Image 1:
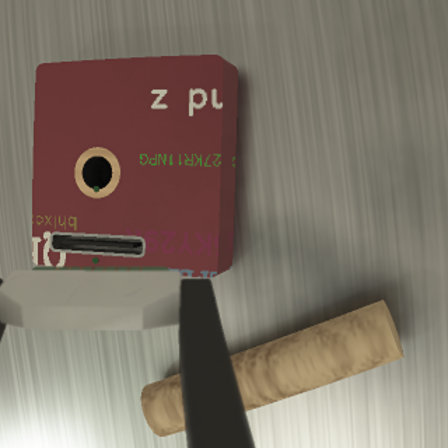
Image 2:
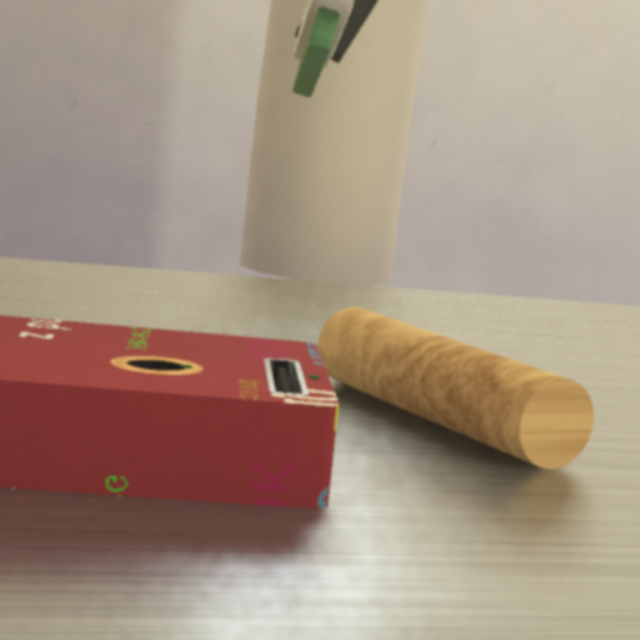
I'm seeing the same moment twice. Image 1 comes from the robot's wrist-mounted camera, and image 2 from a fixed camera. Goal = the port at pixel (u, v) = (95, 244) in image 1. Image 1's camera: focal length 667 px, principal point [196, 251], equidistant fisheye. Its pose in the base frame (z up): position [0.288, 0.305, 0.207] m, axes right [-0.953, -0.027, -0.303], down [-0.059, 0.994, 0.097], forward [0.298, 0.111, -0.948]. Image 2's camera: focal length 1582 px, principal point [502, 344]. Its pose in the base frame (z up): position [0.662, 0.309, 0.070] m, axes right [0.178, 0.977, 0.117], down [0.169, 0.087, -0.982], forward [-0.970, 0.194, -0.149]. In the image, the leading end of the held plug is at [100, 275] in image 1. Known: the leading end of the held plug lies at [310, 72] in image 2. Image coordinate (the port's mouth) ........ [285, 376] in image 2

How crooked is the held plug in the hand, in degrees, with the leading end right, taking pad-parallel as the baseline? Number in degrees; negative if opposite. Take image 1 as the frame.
0
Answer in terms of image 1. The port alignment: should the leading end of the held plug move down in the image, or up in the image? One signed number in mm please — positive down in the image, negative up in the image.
-8.2
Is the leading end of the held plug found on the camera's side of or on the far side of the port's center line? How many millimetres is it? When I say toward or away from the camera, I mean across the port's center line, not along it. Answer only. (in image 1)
26.6 mm to the camera's side
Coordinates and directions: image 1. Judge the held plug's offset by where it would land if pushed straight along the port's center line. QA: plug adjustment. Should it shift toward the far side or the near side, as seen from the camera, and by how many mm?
Far side, 26.6 mm
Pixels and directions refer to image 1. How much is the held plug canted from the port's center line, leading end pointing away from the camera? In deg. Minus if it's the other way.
+15
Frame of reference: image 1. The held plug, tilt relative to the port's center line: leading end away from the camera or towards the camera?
away
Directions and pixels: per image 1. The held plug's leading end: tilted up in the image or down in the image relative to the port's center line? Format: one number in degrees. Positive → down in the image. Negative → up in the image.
-14
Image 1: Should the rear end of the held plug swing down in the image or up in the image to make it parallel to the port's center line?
up
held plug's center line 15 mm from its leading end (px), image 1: [90, 298]
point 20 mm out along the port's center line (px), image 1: [65, 250]
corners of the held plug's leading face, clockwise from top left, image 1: [32, 266], [169, 266], [169, 283], [33, 283]
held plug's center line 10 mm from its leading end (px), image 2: [322, 24]
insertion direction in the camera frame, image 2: [-0.12, 0.98, 0.15]
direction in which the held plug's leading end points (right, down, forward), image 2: [-0.23, 0.96, -0.19]
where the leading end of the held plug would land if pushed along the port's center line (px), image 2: [282, 349]
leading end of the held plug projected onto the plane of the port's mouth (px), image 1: [178, 251]
